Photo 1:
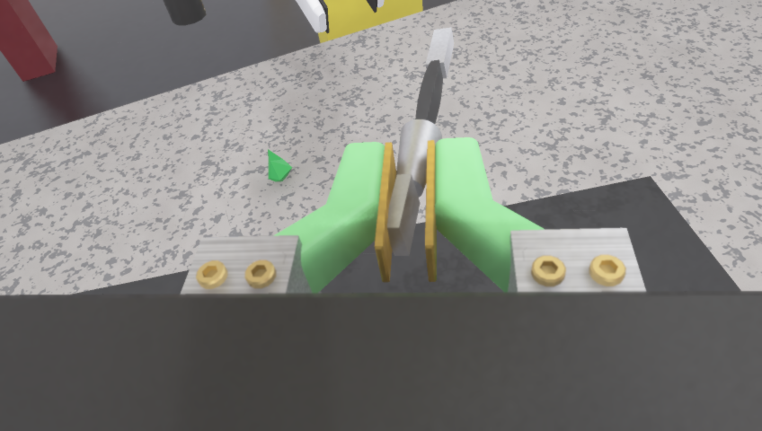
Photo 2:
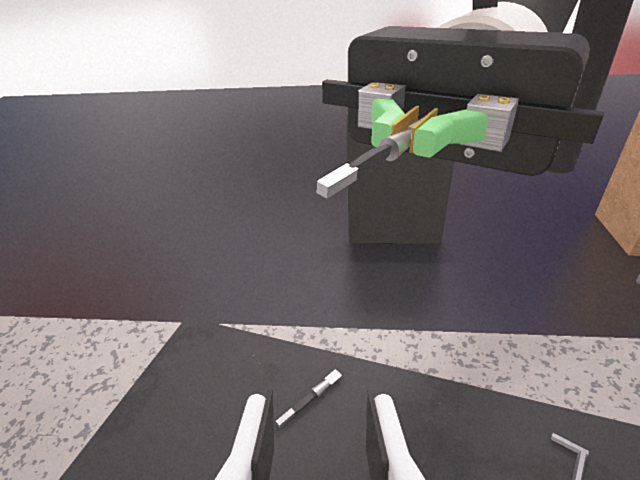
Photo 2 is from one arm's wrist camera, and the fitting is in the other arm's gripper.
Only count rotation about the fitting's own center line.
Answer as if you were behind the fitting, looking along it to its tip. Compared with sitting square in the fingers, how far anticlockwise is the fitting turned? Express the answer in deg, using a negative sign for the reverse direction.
7.6
